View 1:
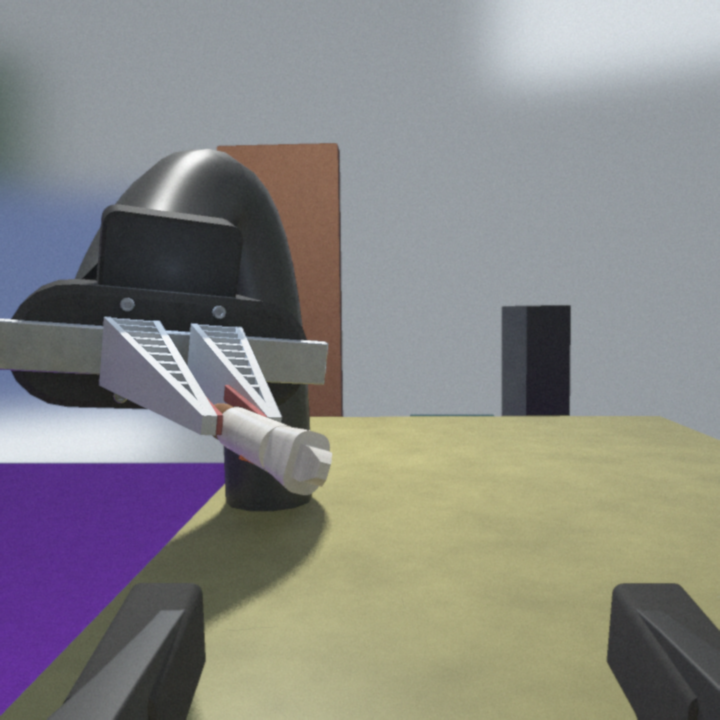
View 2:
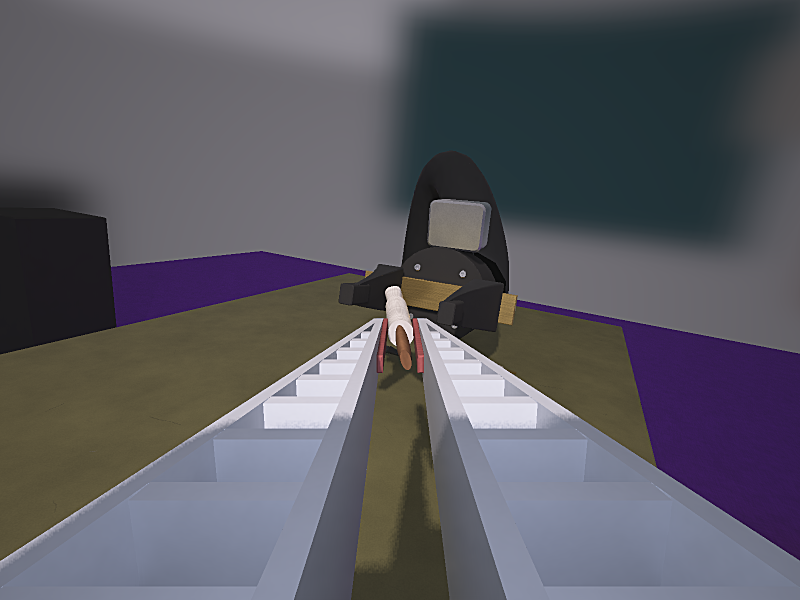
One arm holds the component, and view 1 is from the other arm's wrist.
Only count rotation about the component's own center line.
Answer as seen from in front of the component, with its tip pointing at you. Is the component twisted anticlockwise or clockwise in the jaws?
clockwise

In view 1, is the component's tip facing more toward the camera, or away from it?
toward
